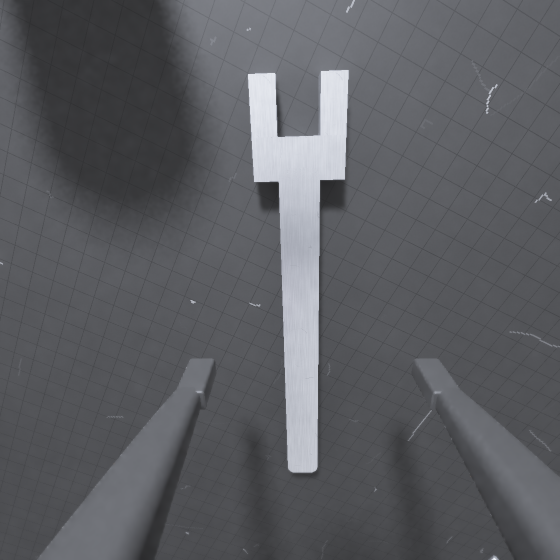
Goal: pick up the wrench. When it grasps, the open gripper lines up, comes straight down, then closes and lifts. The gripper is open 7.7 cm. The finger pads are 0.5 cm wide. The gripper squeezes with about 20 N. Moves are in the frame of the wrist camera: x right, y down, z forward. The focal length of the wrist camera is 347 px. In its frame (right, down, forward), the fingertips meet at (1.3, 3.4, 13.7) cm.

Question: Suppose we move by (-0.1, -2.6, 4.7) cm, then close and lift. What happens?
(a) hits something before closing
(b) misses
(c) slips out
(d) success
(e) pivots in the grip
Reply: d

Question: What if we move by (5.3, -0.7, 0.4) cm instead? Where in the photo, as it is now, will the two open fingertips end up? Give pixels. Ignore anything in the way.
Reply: (348, 347) and (539, 347)

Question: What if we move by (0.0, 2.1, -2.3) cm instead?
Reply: (203, 447) and (438, 449)

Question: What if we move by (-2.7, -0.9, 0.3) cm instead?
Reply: (149, 342) and (341, 341)

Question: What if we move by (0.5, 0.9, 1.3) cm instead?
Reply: (232, 379) and (411, 379)
